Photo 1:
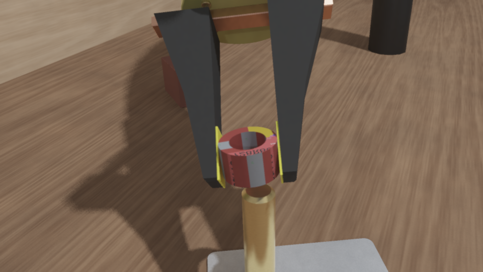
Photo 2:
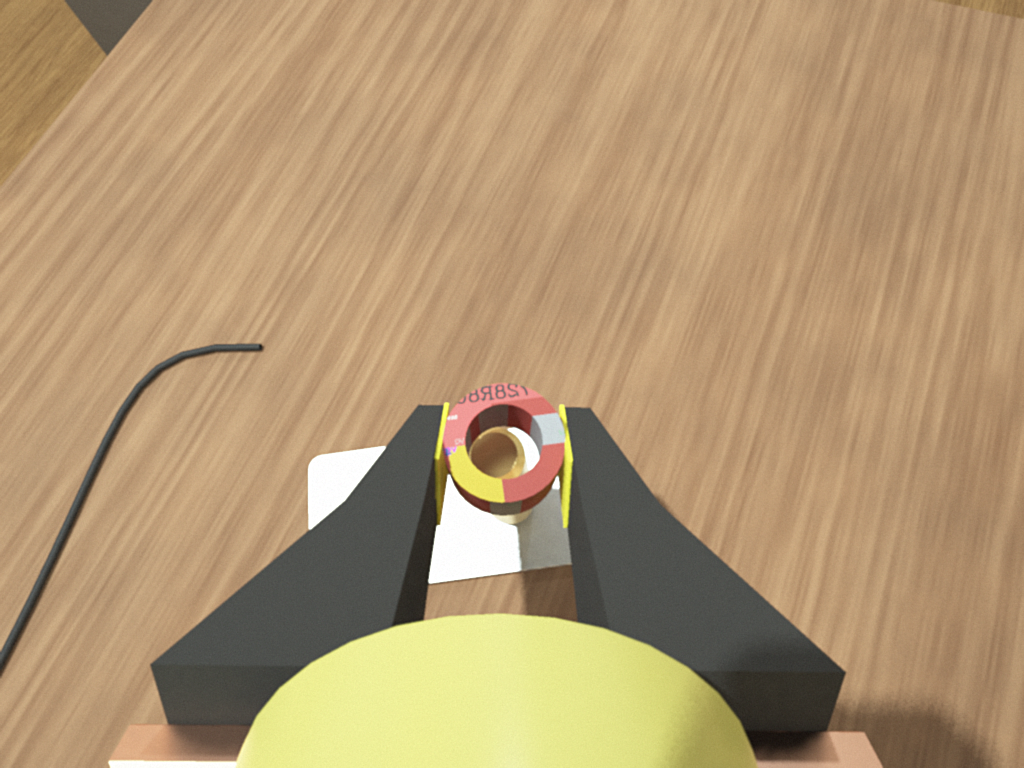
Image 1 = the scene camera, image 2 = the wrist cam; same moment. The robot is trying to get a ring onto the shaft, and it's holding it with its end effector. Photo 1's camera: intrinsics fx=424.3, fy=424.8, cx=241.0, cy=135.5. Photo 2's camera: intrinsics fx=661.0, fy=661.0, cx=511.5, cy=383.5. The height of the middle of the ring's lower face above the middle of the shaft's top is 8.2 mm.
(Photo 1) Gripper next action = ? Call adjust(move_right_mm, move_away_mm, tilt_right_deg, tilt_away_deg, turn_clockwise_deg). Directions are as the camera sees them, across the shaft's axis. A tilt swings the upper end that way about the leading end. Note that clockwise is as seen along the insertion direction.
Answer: adjust(3.1, -3.8, 5, -1, 0)
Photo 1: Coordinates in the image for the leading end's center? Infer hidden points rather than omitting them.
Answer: (251, 171)
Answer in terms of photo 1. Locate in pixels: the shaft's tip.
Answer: (258, 189)
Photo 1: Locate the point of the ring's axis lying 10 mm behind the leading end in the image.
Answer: (249, 153)
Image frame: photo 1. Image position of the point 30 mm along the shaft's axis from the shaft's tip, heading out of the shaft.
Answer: (257, 135)
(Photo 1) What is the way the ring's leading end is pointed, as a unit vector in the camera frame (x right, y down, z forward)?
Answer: [0.12, 0.88, 0.46]
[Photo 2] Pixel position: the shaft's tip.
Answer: (494, 454)
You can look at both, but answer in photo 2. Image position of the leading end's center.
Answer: (503, 460)
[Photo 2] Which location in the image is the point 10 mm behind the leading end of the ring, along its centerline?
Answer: (503, 449)
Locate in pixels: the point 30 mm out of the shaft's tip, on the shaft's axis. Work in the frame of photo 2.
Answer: (480, 418)
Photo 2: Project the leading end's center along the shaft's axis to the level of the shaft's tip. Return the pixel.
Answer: (506, 468)
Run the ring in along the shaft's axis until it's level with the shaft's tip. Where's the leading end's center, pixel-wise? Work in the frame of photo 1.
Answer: (251, 185)
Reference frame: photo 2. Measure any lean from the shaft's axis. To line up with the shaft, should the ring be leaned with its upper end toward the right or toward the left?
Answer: Its upper end should be leaned toward the left.
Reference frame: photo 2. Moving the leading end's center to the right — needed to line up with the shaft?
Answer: no
